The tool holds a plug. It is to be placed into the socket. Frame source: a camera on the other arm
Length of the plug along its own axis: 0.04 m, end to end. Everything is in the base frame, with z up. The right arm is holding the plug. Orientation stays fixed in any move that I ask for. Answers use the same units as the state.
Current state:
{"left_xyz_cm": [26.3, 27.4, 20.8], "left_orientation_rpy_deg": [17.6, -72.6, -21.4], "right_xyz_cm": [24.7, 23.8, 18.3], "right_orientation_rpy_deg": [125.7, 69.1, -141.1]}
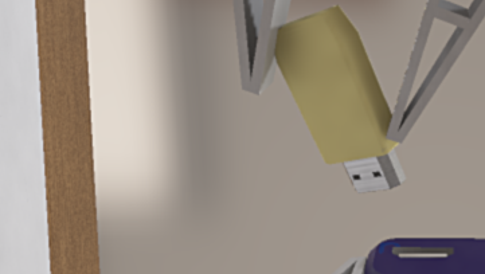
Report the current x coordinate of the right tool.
24.7
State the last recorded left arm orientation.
[17.6, -72.6, -21.4]
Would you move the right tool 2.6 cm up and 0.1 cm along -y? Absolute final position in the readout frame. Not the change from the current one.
[24.7, 23.7, 20.9]
